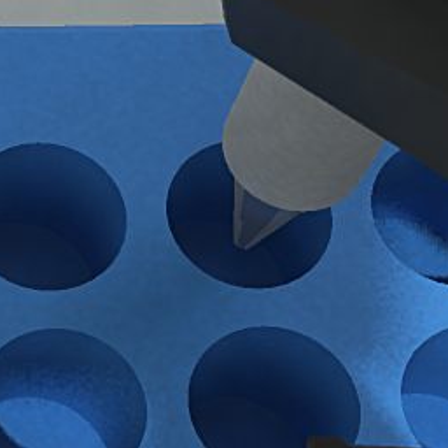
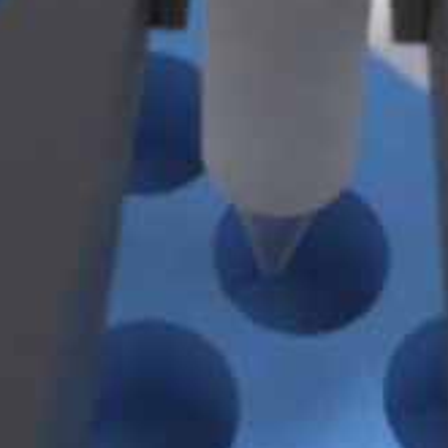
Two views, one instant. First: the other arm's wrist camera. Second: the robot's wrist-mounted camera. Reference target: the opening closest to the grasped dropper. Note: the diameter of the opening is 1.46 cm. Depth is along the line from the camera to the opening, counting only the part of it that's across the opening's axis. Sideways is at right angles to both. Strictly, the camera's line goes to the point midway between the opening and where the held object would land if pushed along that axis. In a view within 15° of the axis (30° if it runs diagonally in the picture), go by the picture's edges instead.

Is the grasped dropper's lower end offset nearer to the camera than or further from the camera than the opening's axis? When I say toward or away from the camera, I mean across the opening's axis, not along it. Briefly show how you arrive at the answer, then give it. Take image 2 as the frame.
Image 2: bottom at (272, 266), opening at (301, 252)
Image 1: bottom at (243, 239), opening at (249, 213)
Let g be the gap along the axis, d the offset away from image 2's camera, and s the offset to the right in image 2
s ≈ -2.3 mm
In image 2 it looks -1.3 mm out along the axis: 0.49 g + 0.87 d + 0.01 s = -1.3
In image 1 it looks 0.7 mm across the axis (right is positive): -0.94 d + 0.35 s = 0.7
Solving: g = 0.2 mm, d = -1.6 mm
Answer: nearer
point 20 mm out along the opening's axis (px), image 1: (308, 104)
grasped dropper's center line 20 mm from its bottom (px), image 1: (302, 132)
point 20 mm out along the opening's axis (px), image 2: (312, 115)
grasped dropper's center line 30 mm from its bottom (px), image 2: (285, 50)
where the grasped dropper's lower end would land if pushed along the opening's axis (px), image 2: (272, 267)
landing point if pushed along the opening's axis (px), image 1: (243, 240)
